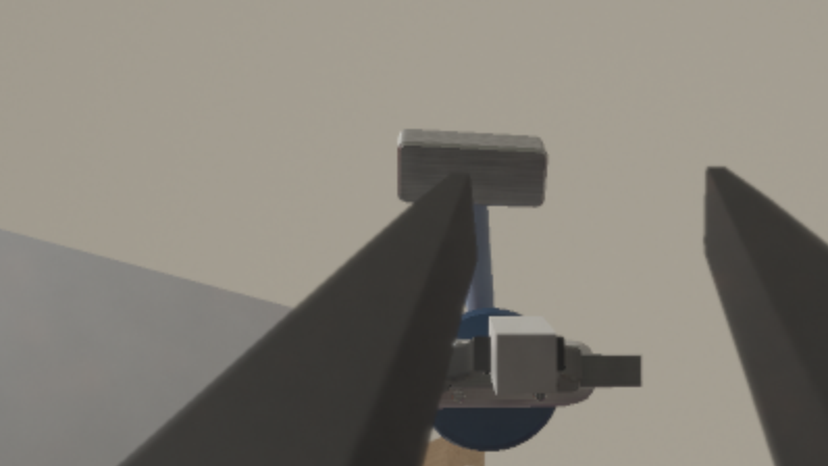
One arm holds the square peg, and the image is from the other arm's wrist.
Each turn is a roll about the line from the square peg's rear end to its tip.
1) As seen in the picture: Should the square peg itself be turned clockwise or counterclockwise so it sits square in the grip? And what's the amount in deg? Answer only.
clockwise, 2°
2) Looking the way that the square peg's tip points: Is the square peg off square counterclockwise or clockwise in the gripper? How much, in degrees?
clockwise, 2°
